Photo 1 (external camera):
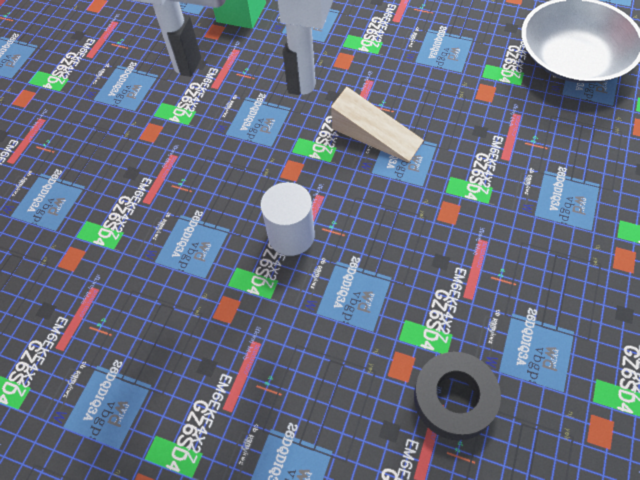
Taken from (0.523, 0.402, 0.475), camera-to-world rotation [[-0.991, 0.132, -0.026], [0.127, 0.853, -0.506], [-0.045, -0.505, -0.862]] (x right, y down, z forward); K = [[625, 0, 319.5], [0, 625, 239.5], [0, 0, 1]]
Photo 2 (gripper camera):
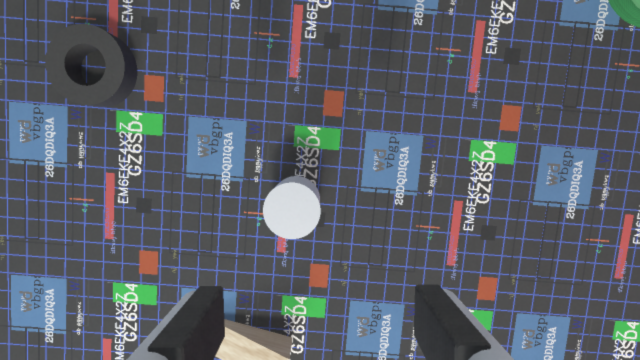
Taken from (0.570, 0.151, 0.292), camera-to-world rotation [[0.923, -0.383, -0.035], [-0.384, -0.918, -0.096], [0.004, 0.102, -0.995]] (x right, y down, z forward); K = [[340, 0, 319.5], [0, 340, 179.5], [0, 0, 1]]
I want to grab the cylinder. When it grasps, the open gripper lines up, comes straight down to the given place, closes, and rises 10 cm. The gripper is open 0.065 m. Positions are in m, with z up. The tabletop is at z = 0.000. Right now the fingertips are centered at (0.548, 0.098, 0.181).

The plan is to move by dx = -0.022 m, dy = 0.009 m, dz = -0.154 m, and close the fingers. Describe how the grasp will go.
It's held firmly, and lifts cleanly.
